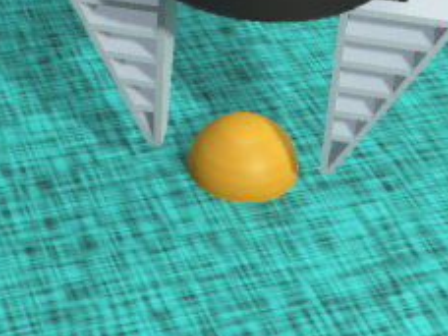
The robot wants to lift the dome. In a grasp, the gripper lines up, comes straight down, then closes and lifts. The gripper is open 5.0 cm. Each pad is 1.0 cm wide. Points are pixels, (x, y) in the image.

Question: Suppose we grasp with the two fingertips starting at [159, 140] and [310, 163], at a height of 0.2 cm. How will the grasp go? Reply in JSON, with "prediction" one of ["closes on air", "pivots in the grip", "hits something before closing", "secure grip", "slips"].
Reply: {"prediction": "secure grip"}
